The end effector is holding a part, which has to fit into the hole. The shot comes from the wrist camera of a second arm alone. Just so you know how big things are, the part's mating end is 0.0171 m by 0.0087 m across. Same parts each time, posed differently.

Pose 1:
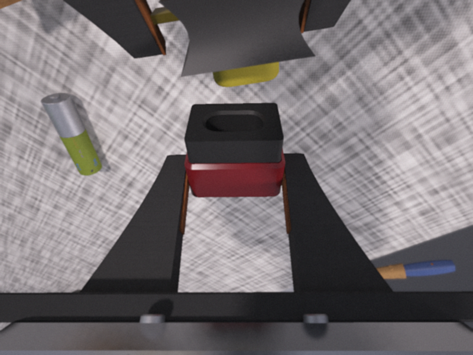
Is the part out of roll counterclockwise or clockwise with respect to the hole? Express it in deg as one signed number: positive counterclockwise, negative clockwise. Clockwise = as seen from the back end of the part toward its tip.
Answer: 3
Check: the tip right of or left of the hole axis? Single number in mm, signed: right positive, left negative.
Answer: 4
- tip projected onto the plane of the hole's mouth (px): (246, 118)
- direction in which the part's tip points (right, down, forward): [0.13, 0.69, 0.71]

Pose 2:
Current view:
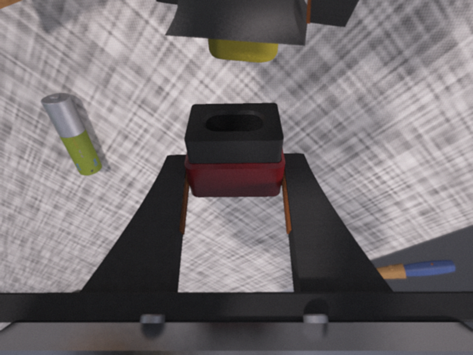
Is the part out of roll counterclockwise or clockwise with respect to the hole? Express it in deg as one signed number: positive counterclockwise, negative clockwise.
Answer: -13
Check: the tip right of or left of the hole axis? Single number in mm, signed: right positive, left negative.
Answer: 3
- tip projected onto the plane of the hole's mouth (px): (242, 116)
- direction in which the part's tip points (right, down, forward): [0.02, 0.65, 0.76]

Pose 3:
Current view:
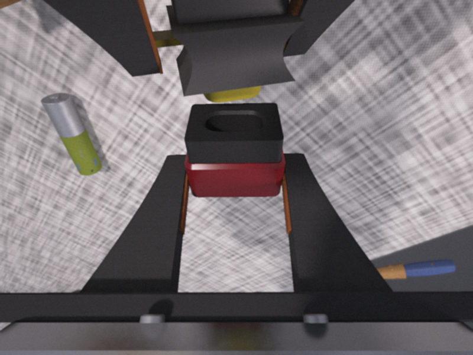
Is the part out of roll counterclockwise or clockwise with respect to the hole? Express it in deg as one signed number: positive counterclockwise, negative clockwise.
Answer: 14
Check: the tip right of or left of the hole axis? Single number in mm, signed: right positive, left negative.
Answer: 0
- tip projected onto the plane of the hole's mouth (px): (232, 109)
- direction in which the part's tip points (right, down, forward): [0.02, 0.68, 0.74]

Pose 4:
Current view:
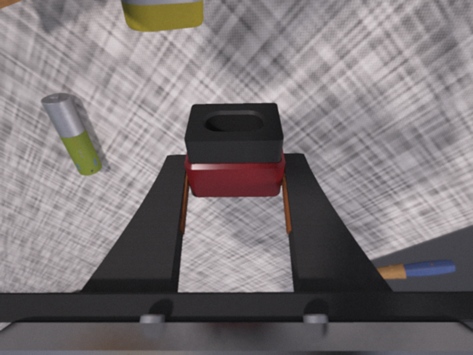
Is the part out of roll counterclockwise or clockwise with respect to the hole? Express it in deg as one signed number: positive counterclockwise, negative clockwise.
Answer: 31
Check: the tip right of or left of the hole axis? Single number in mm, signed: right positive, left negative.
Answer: -14
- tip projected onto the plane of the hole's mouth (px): (186, 121)
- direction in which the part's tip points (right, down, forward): [-0.07, 0.69, 0.72]

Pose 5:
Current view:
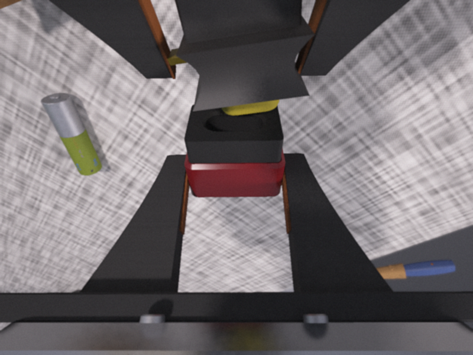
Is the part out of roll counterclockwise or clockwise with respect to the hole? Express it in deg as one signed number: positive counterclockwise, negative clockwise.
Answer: 1
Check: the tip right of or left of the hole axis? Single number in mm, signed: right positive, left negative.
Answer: 5
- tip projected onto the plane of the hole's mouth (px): (250, 114)
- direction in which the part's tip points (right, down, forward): [0.14, 0.68, 0.72]

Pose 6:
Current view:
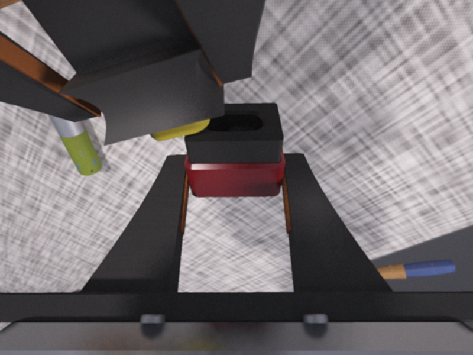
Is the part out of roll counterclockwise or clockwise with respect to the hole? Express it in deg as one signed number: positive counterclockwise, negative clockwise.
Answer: 2
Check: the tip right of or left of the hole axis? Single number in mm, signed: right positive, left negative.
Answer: -15
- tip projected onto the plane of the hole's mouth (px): (183, 137)
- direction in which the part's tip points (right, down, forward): [0.26, 0.66, 0.71]
